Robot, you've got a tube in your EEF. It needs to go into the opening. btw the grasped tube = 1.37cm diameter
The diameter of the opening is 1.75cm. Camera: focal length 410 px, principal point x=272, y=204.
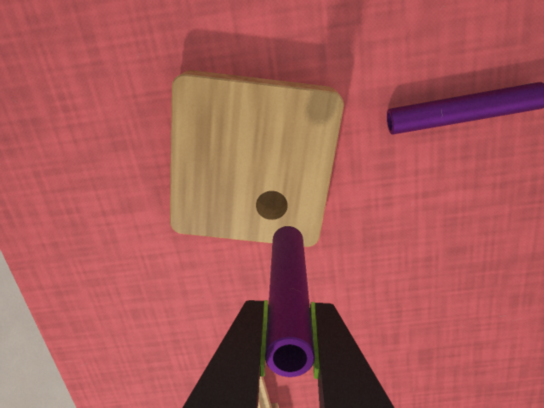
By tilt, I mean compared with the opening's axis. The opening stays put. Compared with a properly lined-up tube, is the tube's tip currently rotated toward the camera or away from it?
The tip is rotated 4.1° away from the camera.
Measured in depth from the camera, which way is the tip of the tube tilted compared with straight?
Away from the camera
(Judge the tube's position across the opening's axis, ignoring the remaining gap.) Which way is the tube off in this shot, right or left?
It's off to the right.
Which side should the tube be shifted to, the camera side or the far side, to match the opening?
The far side, 2.5 mm.
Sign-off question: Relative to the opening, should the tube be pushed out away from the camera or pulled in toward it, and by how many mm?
Out away from the camera, 2.5 mm
